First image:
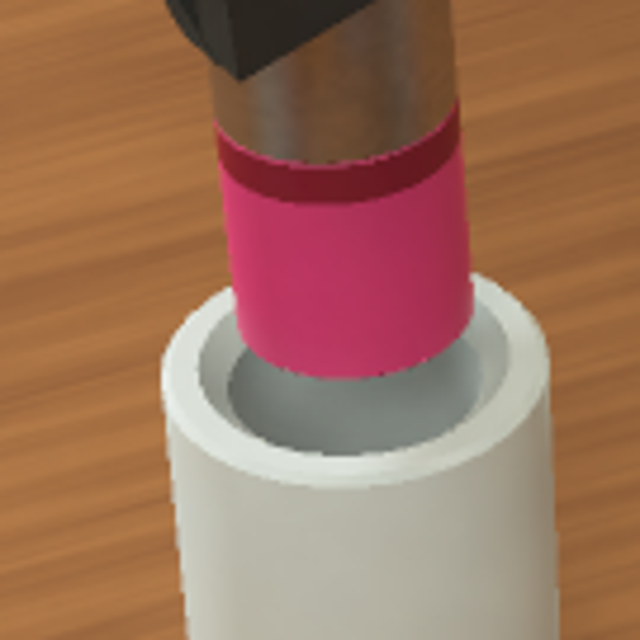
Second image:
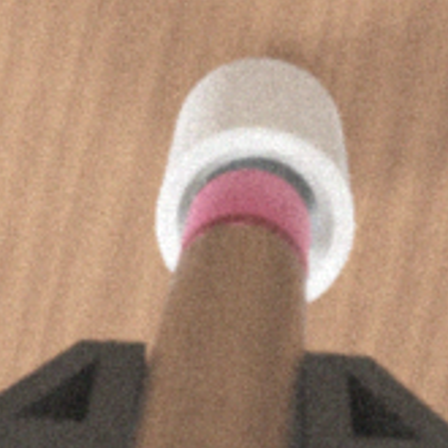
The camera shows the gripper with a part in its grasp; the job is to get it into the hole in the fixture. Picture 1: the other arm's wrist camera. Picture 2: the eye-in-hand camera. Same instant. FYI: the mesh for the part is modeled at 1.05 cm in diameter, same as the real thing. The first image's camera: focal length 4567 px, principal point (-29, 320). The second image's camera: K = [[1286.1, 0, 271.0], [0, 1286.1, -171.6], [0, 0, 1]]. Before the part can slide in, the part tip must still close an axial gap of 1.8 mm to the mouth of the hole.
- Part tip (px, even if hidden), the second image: (249, 227)
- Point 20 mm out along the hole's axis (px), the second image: (249, 341)
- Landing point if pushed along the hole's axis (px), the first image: (357, 349)
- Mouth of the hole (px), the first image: (353, 359)
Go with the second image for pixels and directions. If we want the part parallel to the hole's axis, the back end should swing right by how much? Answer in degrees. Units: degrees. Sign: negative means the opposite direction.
+2.3
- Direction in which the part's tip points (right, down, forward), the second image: [0.05, -0.11, 0.99]
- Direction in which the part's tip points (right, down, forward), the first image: [0.12, 0.82, 0.56]
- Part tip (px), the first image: (355, 316)
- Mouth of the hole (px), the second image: (255, 224)
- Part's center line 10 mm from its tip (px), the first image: (337, 127)
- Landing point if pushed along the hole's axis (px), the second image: (249, 218)
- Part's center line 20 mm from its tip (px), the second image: (230, 346)
